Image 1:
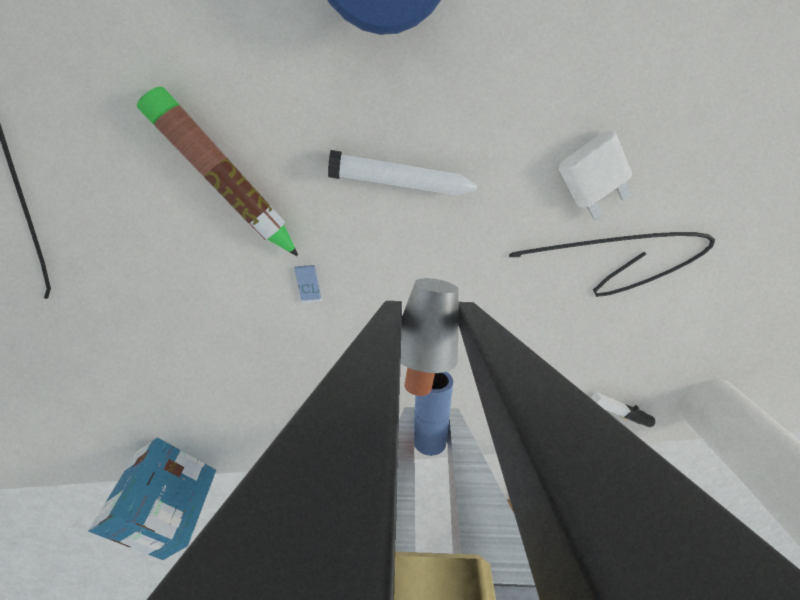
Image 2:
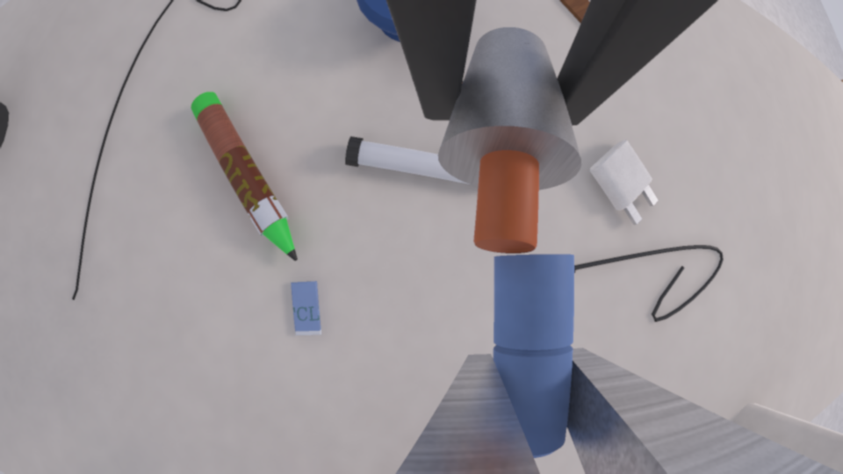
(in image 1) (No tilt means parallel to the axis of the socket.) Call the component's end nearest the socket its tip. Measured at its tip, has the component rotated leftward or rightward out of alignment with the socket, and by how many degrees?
Leftward, 6.3°

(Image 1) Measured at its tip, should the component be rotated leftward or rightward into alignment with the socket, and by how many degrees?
Rightward, 6.3°

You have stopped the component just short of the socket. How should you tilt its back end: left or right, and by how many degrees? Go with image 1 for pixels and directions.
Left, 6.3°

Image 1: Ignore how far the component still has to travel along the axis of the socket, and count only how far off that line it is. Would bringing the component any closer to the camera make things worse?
Yes

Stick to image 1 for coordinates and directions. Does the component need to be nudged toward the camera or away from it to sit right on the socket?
Away from it

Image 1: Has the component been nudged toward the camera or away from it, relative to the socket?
Toward it

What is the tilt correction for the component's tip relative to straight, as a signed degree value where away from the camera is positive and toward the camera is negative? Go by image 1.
+8.9°

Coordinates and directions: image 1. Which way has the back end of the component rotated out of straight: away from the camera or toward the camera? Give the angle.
Away from the camera, 8.9°

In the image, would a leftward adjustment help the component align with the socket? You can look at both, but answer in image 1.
No
